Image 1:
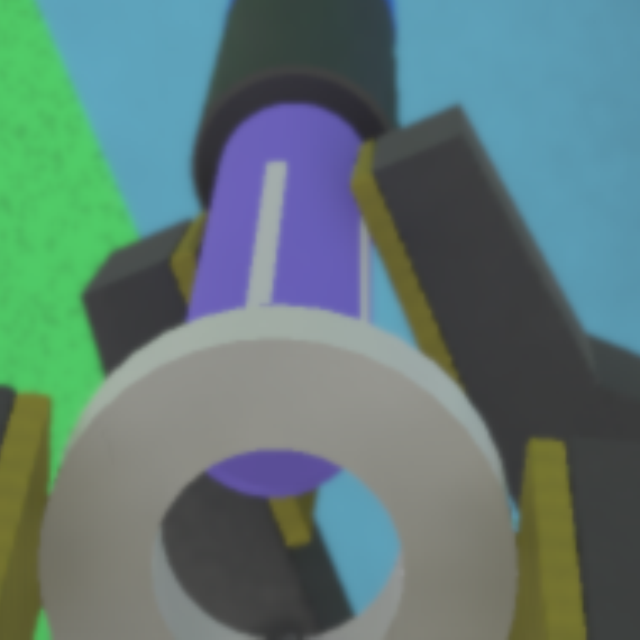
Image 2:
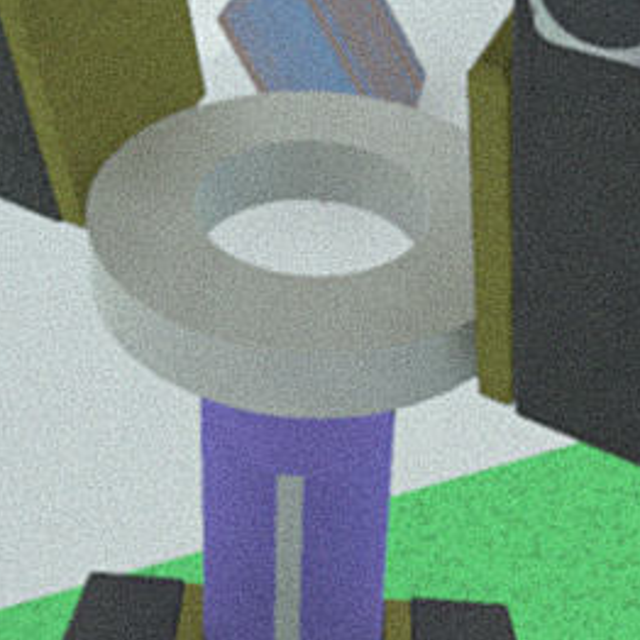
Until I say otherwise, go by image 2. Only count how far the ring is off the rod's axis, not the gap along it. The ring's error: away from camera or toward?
Toward the camera.
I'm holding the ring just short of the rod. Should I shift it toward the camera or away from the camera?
I should shift it away from the camera.
